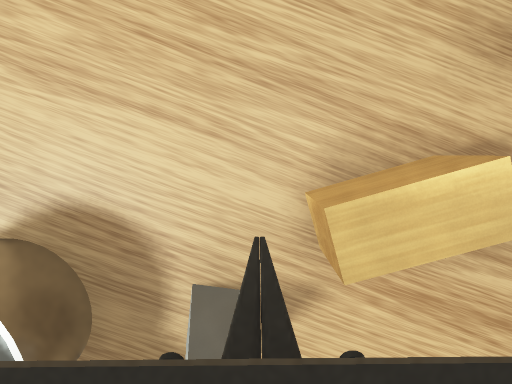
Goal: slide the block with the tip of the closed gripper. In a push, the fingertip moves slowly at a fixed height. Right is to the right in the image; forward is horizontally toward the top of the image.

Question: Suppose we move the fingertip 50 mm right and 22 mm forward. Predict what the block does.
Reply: It slides, and turns clockwise by about 15° (seen from above).
